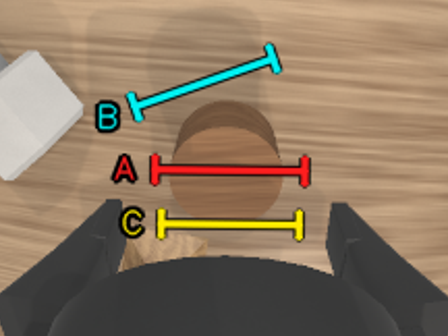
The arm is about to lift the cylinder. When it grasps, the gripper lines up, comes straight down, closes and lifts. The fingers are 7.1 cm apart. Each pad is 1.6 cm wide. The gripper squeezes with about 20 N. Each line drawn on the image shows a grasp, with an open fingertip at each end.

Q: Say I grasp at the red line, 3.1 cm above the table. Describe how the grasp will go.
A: It's held firmly, and lifts cleanly.
